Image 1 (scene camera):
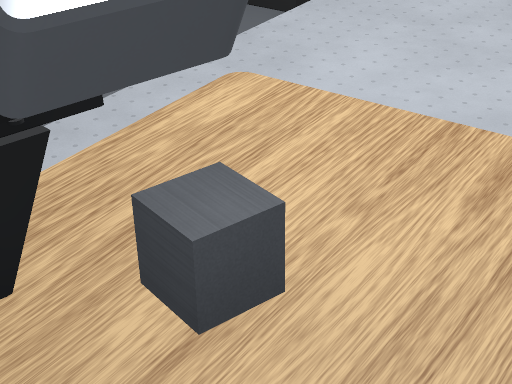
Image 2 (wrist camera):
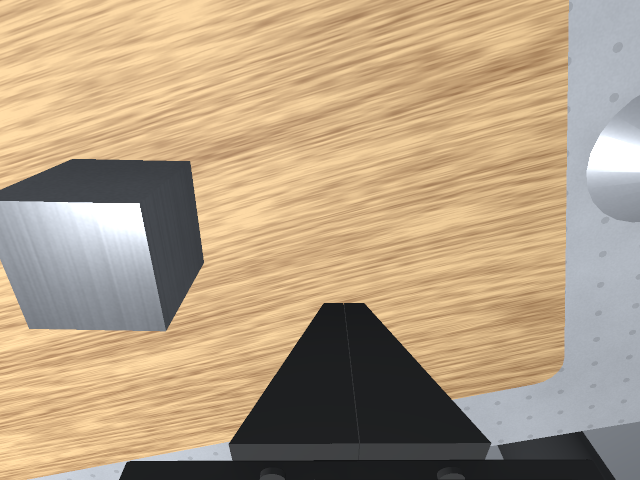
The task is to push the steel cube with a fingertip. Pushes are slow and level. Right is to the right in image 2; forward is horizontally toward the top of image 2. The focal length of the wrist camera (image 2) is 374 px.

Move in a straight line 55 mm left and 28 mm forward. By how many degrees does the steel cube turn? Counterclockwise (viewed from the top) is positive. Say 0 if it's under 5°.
0

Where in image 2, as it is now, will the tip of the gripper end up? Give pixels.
[170, 237]
